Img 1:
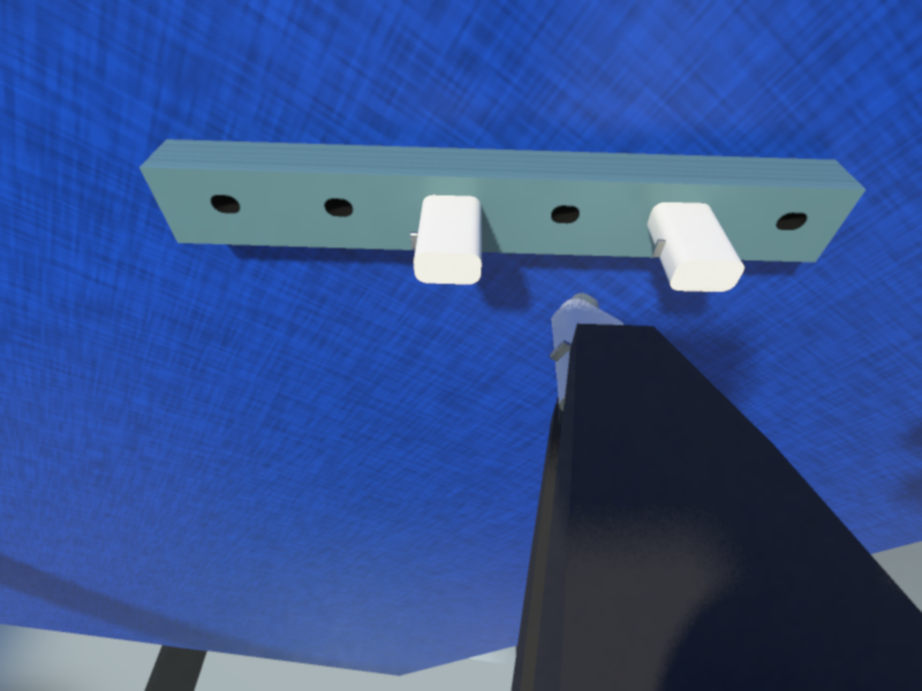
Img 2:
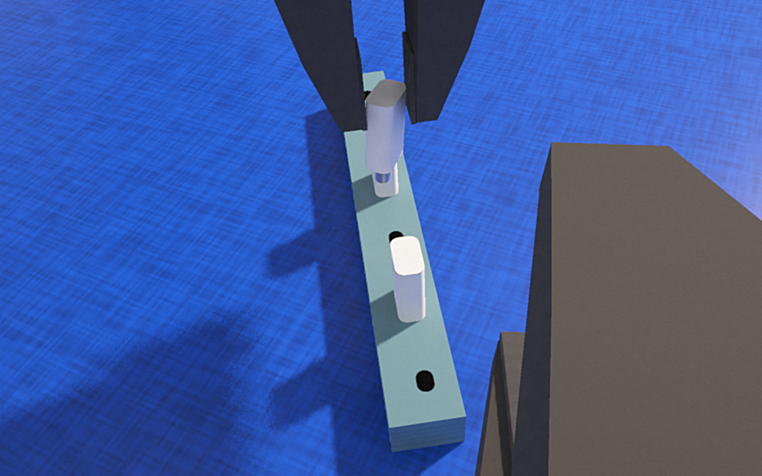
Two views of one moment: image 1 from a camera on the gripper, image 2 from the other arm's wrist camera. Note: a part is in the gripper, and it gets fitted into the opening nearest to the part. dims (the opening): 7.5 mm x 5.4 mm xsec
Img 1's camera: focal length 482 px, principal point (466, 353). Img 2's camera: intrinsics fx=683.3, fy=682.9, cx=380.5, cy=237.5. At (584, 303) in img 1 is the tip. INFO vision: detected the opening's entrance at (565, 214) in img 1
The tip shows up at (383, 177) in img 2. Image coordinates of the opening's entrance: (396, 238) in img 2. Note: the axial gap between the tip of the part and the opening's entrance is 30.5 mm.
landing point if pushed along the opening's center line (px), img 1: (567, 224)
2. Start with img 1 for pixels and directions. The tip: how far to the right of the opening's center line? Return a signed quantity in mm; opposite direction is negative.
+0.2
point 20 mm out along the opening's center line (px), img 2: (393, 197)
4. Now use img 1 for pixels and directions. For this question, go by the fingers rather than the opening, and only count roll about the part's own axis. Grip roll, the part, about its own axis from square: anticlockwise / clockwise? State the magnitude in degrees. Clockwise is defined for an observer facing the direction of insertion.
29° clockwise
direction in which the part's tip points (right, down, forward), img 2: [-0.03, 0.73, 0.68]
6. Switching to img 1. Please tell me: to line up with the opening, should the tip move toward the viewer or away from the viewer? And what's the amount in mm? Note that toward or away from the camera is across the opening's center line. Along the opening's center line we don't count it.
3.2 mm toward
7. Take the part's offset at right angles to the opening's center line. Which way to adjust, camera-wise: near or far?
Near.
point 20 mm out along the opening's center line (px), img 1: (575, 262)
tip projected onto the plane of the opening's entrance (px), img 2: (388, 242)
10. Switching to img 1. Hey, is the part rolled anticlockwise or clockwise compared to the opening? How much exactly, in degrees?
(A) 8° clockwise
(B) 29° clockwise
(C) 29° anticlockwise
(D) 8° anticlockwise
B
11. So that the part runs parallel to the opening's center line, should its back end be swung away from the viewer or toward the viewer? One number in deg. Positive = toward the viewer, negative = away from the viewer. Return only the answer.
-6
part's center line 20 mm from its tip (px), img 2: (385, 124)
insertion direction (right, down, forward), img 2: [0.06, 0.68, 0.73]
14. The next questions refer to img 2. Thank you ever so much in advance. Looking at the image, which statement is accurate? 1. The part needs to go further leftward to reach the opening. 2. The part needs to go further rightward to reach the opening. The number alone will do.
2
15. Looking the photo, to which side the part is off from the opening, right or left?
Left
